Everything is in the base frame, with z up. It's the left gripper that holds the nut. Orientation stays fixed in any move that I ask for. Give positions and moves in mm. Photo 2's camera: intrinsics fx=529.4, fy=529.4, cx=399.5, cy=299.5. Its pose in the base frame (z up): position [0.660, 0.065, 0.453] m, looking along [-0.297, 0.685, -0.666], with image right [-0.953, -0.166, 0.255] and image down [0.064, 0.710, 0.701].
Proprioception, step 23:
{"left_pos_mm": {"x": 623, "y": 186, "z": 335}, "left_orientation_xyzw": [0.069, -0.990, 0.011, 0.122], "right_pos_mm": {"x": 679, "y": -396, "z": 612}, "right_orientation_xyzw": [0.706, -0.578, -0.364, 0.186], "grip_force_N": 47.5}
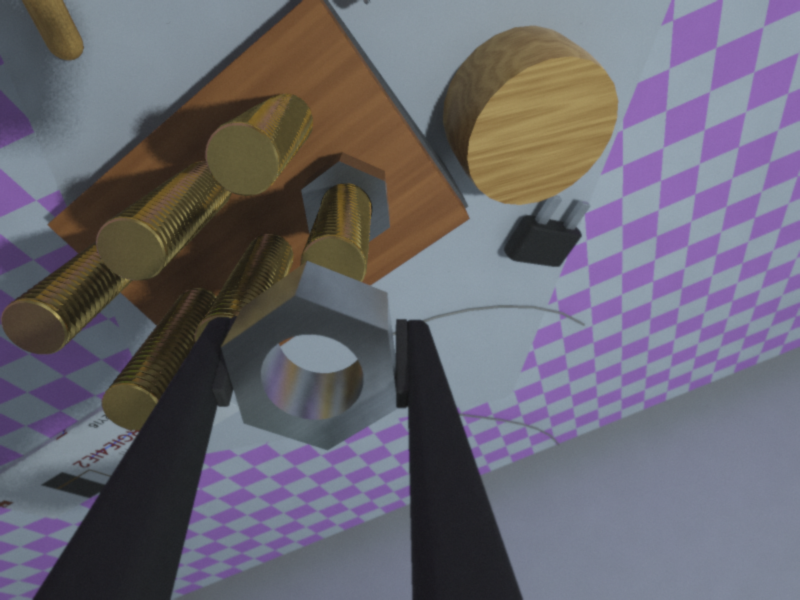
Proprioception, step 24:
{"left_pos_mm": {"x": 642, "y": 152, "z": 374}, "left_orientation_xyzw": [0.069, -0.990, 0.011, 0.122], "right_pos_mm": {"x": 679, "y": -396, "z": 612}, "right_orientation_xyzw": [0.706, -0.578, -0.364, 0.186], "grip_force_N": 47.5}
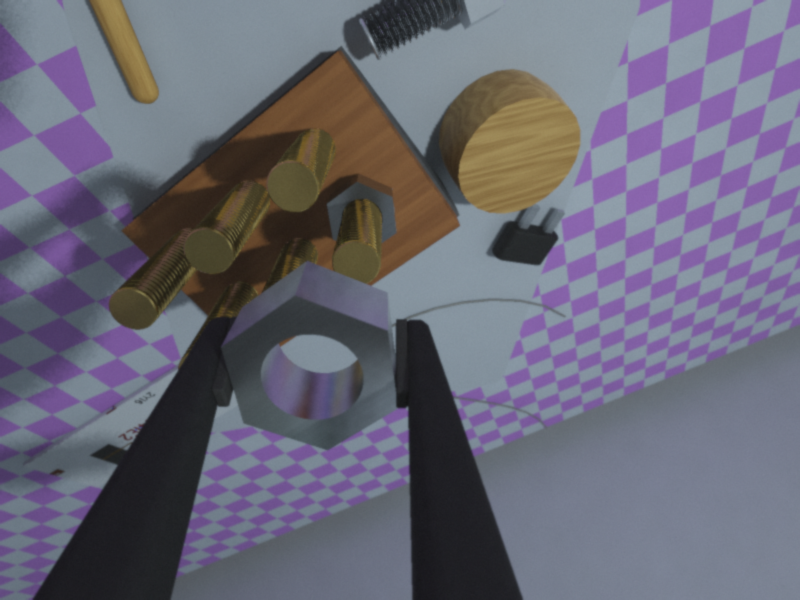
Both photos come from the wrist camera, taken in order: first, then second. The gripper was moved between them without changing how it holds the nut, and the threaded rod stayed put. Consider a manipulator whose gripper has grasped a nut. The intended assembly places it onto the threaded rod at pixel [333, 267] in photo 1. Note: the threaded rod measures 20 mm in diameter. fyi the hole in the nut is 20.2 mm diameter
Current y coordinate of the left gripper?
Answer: 152 mm
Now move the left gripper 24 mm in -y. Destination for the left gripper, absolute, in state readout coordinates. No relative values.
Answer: {"x": 642, "y": 128, "z": 374}
